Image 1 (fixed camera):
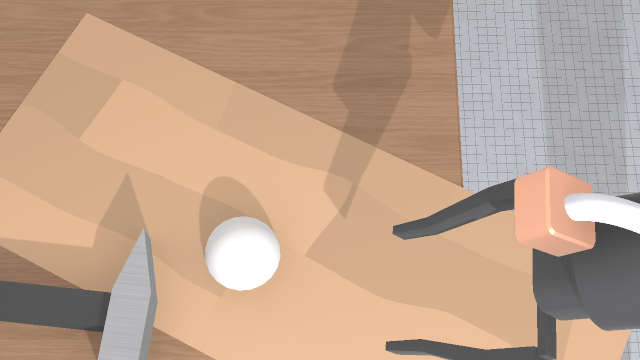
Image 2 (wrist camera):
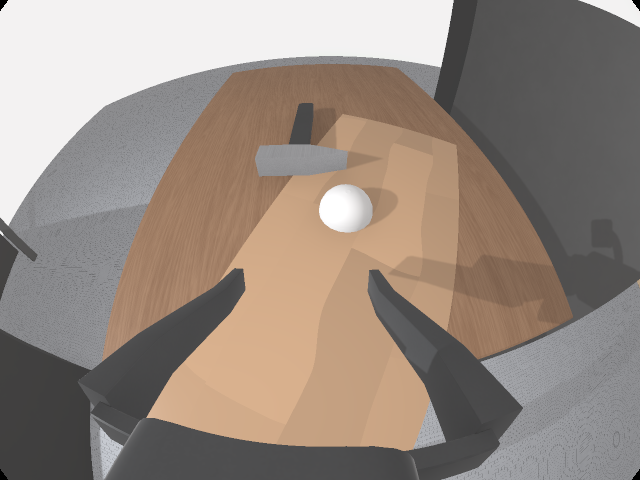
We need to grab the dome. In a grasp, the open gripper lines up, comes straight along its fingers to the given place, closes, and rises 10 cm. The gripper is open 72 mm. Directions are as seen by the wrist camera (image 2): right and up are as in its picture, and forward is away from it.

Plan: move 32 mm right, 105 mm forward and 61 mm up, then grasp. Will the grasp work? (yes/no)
yes

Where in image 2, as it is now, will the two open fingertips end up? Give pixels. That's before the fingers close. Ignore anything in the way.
(308, 202) and (379, 203)

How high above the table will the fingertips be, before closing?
12 mm
